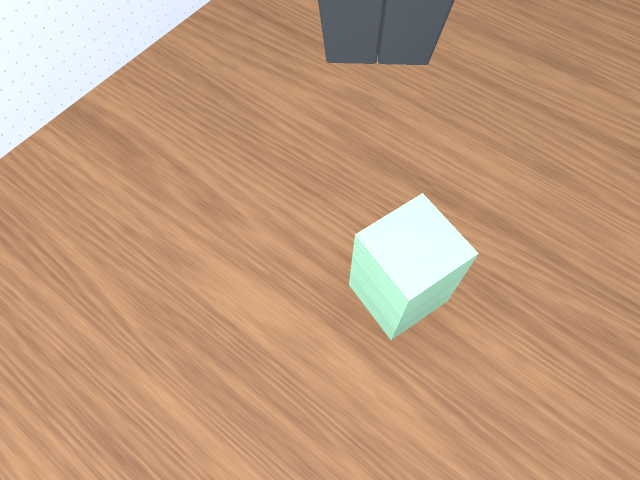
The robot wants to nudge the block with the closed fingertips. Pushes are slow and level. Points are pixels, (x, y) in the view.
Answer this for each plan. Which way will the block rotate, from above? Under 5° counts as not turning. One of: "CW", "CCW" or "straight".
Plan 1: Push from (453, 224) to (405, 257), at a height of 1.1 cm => CCW
